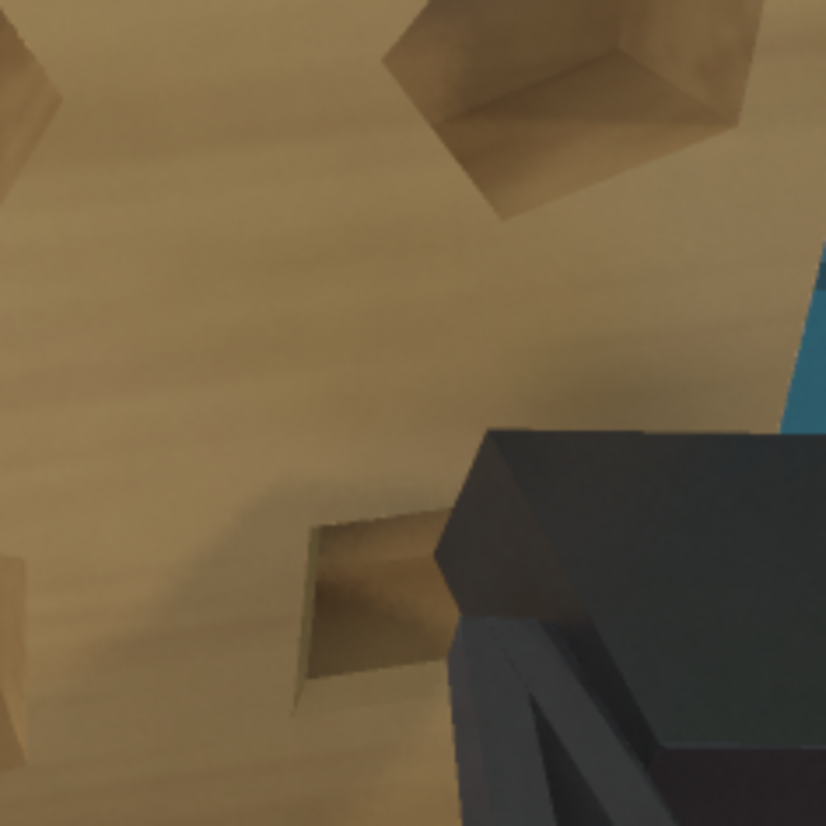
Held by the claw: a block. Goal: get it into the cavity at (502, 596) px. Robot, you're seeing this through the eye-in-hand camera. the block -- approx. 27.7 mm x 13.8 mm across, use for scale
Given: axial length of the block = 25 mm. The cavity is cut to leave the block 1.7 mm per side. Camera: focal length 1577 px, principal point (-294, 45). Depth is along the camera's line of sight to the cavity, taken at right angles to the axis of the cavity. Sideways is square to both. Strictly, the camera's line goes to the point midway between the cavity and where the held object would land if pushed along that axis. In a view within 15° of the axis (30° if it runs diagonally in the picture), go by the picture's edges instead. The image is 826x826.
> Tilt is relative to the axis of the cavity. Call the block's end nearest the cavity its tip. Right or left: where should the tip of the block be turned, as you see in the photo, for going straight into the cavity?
left
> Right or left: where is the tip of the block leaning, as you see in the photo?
right
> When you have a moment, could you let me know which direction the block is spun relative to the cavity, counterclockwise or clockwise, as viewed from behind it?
Clockwise
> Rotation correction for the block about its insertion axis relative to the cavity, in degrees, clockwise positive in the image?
-6
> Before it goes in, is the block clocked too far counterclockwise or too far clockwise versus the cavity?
clockwise
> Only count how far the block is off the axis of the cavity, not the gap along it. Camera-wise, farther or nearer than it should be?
Nearer
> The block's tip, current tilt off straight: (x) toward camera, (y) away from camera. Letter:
x
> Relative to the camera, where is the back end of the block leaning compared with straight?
Away from the camera
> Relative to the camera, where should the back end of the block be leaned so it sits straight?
Toward the camera
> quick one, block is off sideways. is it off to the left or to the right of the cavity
to the right
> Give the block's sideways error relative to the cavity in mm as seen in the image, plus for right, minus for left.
+13.4 mm
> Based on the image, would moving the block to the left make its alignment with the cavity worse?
No
